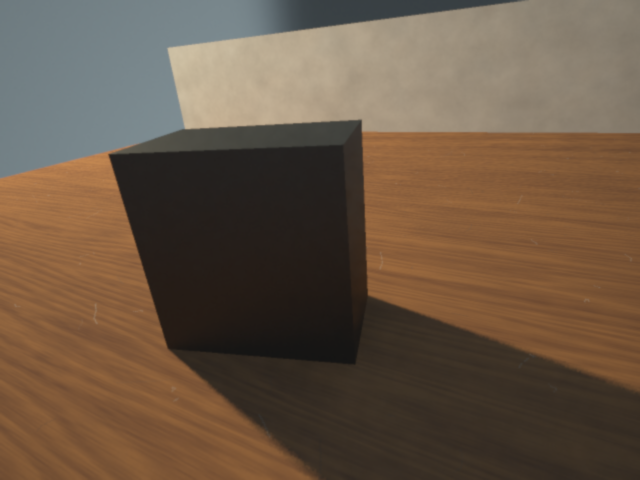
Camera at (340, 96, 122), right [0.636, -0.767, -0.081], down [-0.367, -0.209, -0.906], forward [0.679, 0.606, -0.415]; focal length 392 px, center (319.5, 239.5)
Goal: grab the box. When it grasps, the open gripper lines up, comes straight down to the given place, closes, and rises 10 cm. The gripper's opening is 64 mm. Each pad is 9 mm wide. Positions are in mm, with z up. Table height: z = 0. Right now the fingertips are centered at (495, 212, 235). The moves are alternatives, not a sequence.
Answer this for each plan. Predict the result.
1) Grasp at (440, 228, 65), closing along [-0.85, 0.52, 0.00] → A finger hits the box on the way in.
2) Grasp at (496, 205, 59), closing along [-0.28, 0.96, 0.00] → A finger catches its edge, and pushes it aside.
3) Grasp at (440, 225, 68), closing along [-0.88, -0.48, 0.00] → A finger hits the box on the way in.
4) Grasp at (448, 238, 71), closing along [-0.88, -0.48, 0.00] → It's held firmly, and lifts cleanly.
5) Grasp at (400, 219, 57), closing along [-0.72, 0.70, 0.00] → The fingers miss it, and close on air.
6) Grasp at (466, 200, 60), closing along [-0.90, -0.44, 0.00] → It's held firmly, and lifts cleanly.
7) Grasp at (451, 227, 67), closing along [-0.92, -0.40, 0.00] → It's held firmly, and lifts cleanly.
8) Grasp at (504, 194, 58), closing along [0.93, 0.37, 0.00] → The fingers miss it, and close on air.
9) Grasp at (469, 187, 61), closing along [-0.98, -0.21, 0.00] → It slips out as the fingers close.
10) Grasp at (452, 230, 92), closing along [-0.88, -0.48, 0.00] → It's held firmly, and lifts cleanly.
